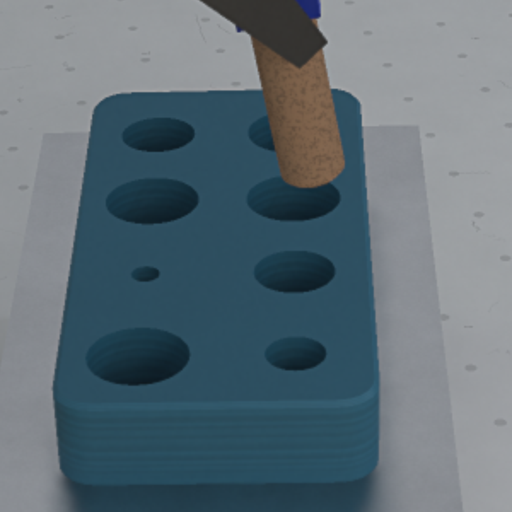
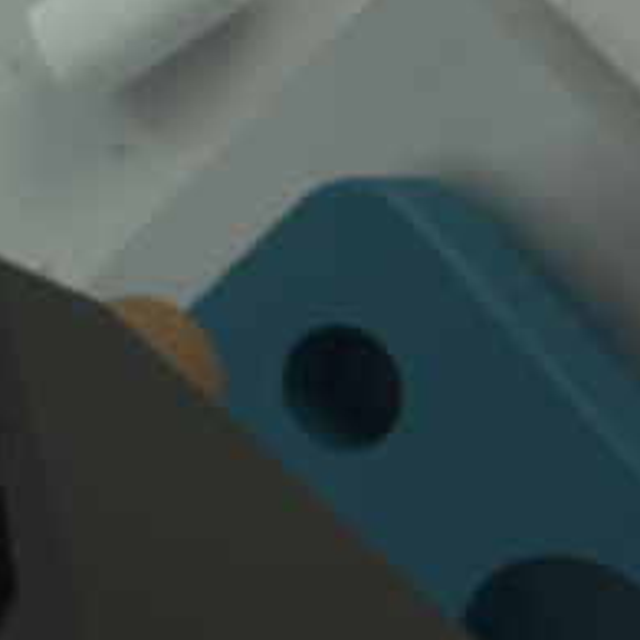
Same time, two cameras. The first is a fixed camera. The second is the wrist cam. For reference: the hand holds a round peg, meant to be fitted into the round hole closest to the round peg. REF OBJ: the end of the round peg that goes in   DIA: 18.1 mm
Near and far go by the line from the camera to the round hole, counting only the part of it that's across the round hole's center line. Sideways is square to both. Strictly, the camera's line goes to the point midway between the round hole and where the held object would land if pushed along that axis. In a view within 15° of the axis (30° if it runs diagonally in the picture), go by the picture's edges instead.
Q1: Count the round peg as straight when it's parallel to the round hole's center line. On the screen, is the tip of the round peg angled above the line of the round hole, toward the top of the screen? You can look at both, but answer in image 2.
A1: Yes
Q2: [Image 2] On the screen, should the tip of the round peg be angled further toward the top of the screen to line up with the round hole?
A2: No
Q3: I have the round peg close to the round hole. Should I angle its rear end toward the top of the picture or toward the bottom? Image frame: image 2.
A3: Top
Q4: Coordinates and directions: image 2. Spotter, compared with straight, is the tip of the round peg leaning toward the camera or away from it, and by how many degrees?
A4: Away from the camera, 9°
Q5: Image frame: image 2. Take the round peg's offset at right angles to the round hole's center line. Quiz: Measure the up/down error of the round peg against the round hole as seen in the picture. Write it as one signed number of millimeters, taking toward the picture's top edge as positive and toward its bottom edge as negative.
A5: +8 mm
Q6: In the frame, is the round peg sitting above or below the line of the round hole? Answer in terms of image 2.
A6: Above
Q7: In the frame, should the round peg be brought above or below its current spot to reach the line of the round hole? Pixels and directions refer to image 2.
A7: Below
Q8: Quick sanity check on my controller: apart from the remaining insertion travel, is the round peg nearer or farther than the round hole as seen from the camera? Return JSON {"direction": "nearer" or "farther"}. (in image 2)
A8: {"direction": "nearer"}
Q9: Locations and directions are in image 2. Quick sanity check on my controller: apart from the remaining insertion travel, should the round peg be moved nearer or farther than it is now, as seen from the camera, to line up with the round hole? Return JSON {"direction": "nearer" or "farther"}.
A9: {"direction": "farther"}
